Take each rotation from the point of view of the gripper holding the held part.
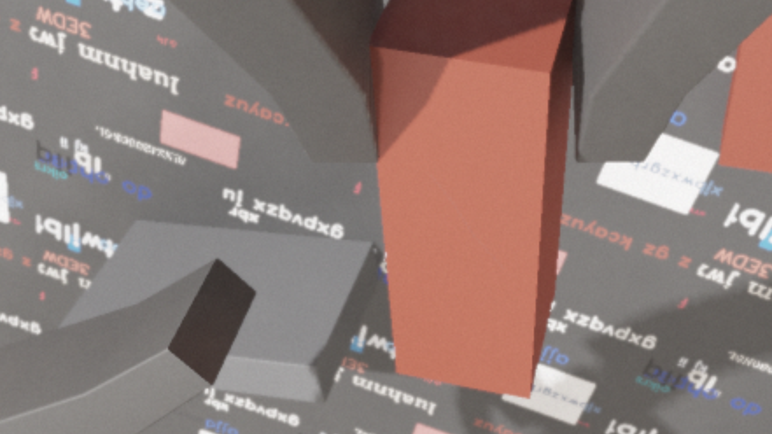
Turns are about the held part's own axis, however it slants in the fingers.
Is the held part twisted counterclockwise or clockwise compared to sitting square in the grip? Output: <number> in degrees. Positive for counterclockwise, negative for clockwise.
-13
